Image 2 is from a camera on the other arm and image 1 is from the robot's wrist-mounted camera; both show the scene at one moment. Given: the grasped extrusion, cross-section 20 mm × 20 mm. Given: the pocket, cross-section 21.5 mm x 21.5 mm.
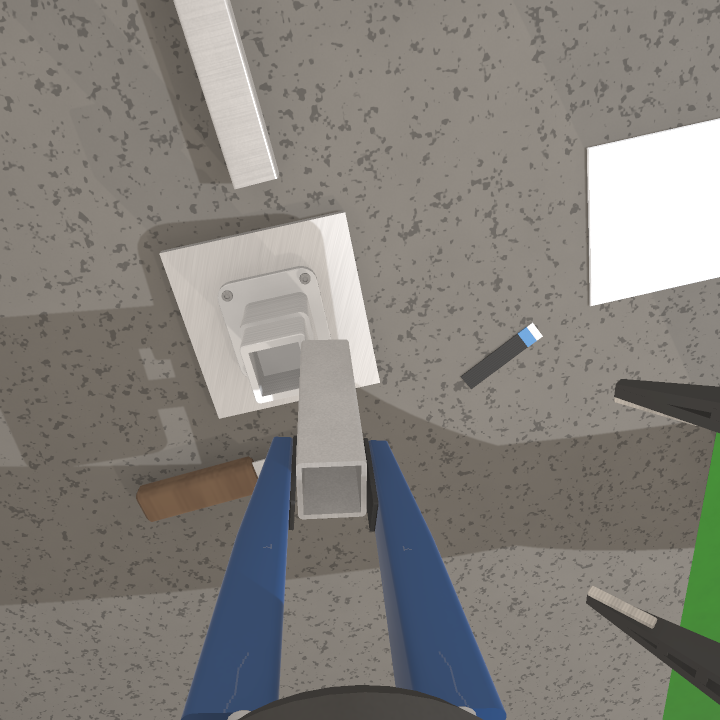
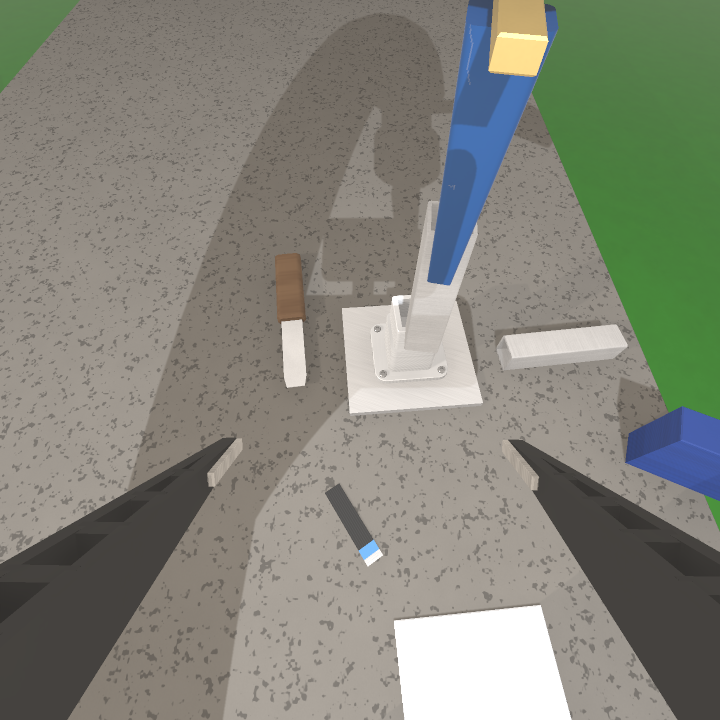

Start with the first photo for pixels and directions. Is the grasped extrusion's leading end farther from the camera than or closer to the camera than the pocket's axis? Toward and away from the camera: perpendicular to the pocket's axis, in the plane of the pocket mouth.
Closer
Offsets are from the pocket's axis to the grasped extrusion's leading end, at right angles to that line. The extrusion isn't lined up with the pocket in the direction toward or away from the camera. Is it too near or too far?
Too near
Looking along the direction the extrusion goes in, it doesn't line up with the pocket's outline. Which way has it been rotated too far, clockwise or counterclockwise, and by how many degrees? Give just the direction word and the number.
clockwise 12
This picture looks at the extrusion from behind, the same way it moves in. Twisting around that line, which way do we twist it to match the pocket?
Counterclockwise.
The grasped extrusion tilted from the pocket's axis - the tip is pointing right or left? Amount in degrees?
1° right
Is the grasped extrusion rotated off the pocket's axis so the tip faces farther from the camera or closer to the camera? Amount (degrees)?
0°
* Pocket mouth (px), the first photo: [279, 369]
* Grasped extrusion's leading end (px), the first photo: [325, 361]
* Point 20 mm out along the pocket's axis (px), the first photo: [278, 391]
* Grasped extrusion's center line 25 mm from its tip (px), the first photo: [326, 389]
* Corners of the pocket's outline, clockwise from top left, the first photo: [248, 353], [298, 341], [310, 385], [262, 396]
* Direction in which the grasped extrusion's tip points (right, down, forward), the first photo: [-0.08, -0.43, 0.90]
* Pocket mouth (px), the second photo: [416, 311]
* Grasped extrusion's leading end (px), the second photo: [421, 337]
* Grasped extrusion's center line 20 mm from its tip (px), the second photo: [426, 317]
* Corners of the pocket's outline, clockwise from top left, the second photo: [397, 299], [430, 297], [436, 324], [402, 327]
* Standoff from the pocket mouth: 1.0 mm
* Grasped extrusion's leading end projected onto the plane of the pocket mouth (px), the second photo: [421, 338]
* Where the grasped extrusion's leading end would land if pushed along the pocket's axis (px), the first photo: [325, 360]
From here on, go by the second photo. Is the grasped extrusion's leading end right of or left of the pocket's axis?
Right
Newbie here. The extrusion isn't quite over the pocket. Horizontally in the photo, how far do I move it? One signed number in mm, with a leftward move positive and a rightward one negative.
+6.7 mm
